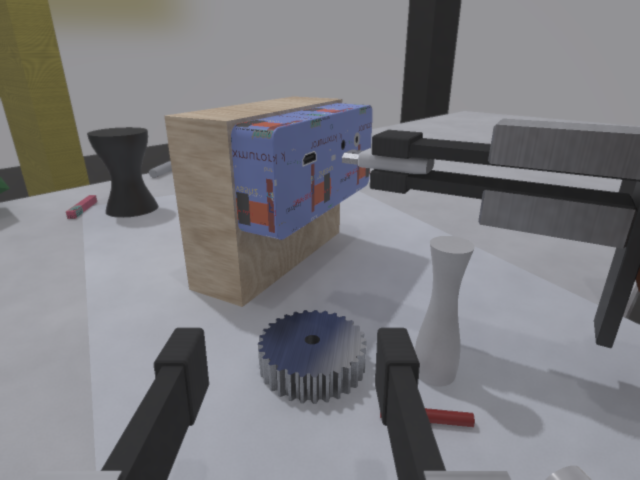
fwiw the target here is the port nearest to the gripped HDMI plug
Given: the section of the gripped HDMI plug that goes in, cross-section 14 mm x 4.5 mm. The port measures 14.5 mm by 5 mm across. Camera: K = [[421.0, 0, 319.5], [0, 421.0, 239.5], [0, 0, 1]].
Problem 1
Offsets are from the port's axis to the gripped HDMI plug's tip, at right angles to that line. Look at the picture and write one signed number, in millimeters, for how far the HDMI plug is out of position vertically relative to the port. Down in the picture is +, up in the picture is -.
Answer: -4 mm
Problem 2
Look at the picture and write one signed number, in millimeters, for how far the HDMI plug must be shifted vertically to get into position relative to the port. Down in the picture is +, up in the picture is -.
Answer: +4 mm
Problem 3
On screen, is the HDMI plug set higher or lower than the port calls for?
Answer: higher
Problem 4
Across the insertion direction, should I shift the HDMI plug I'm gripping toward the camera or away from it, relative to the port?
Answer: I should shift it away from the camera.
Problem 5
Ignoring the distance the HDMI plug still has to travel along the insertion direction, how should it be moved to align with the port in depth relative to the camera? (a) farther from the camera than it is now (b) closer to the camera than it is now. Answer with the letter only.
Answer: a
